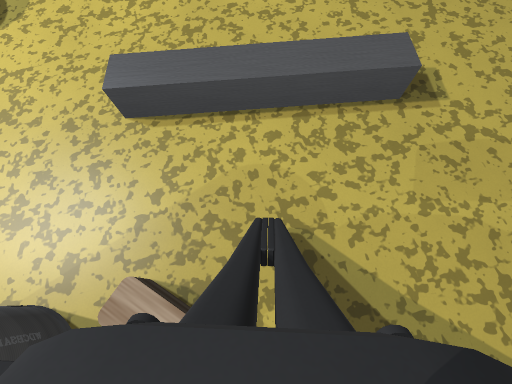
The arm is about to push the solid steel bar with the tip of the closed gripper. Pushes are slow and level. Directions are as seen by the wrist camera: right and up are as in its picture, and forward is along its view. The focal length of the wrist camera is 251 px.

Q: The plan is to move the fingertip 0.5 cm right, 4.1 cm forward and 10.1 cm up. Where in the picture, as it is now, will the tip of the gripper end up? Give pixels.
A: (272, 48)

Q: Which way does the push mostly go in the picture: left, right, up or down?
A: up

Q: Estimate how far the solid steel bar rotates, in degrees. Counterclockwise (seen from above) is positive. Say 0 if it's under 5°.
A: 24
